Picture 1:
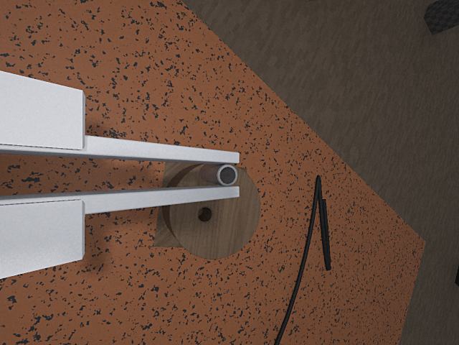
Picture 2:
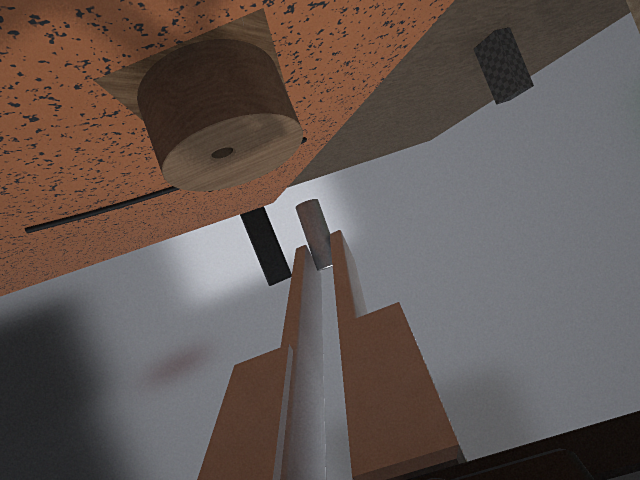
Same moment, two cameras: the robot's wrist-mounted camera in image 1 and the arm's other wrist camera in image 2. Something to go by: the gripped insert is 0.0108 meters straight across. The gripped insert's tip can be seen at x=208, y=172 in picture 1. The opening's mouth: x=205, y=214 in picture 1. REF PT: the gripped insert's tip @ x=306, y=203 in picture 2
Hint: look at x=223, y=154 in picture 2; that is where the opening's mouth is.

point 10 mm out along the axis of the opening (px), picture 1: x=209, y=216
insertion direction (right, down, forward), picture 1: [-0.38, 0.01, 0.93]
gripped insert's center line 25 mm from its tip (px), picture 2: x=325, y=256
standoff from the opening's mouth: 44.8 mm
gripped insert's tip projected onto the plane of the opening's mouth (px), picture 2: x=270, y=116
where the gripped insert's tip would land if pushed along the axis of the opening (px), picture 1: x=190, y=173

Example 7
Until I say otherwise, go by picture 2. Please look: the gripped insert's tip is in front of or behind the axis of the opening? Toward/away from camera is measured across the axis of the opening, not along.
in front

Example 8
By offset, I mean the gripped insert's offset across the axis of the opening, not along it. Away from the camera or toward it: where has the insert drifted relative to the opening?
Toward it

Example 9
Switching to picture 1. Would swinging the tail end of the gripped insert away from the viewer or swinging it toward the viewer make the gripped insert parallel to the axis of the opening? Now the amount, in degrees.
toward, 0.9 deg

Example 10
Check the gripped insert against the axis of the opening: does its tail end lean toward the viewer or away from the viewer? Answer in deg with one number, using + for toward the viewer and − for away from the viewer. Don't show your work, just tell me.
-0.9

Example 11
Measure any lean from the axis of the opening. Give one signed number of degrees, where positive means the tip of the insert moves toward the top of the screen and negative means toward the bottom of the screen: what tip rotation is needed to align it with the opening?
-2.6
